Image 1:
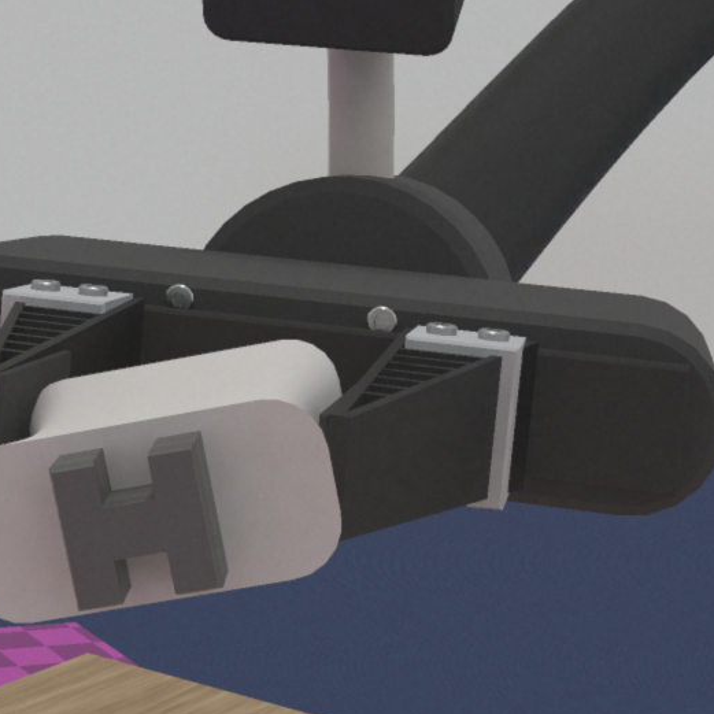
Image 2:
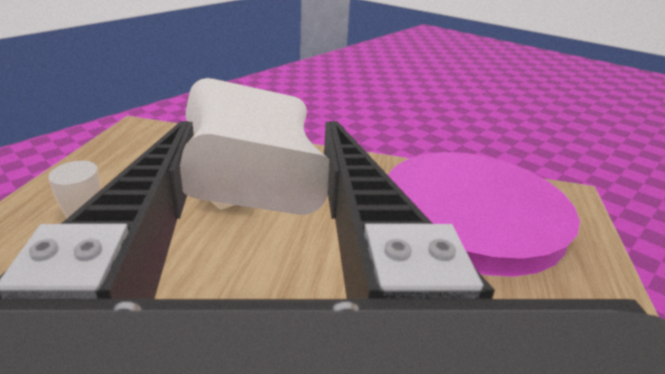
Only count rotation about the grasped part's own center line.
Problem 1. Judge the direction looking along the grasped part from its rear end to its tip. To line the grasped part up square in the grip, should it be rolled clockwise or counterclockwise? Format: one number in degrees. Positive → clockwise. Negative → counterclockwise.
-16
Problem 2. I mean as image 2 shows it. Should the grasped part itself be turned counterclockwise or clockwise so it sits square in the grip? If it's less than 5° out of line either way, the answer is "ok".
Counterclockwise
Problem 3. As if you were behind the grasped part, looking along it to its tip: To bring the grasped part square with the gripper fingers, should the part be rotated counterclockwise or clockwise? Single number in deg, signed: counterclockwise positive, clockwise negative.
16
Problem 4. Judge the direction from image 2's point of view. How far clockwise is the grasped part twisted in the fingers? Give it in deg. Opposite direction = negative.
16
